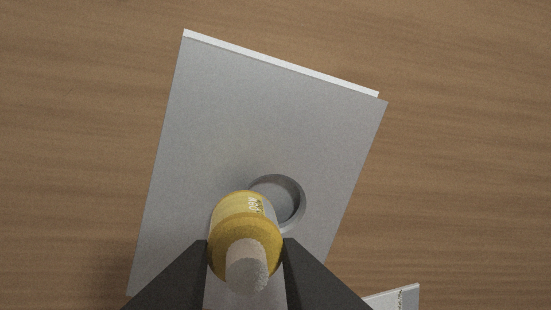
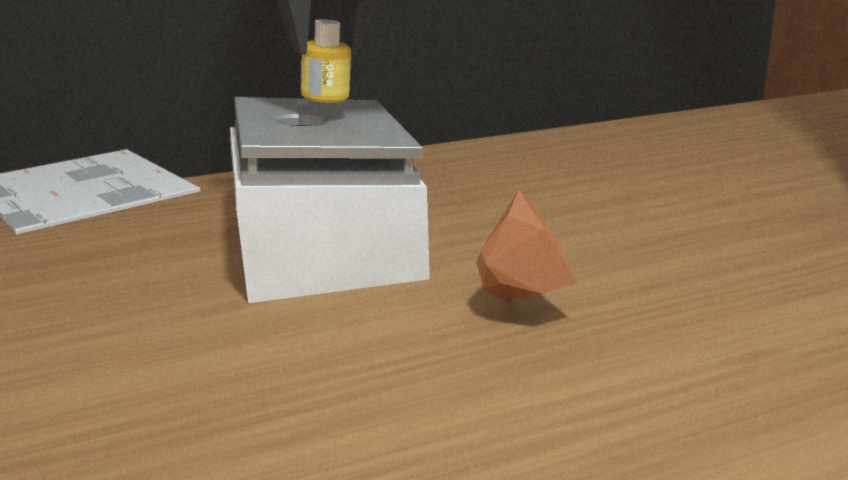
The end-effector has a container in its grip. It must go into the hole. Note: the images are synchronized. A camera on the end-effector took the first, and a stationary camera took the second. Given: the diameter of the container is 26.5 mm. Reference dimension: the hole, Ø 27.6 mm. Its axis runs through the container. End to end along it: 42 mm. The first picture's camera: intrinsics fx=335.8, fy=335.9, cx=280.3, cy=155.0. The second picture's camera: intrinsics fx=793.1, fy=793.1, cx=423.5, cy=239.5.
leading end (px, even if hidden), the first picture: [243, 217]
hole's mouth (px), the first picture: [273, 205]
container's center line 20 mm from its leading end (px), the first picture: [245, 241]
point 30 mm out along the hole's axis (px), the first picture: [280, 241]
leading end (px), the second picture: [324, 97]
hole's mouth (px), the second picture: [301, 119]
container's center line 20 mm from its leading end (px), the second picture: [326, 61]
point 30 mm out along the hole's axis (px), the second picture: [302, 65]
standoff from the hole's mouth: 12.2 mm
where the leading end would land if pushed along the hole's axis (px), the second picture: [324, 119]
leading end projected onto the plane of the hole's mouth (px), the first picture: [243, 205]

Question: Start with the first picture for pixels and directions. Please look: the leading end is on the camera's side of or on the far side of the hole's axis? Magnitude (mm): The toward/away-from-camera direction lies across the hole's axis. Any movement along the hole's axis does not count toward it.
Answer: 2.1 mm to the camera's side

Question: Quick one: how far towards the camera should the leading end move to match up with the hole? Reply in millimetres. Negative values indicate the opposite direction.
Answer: -2.1

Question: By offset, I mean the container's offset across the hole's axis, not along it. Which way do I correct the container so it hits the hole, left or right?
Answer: right

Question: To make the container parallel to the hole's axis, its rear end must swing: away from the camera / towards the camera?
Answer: away

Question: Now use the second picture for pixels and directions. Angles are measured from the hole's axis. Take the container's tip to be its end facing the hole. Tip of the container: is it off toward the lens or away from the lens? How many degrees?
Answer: Away from the lens, 3.6°

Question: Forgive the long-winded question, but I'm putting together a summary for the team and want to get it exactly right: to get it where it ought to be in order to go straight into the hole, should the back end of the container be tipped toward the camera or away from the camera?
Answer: Away
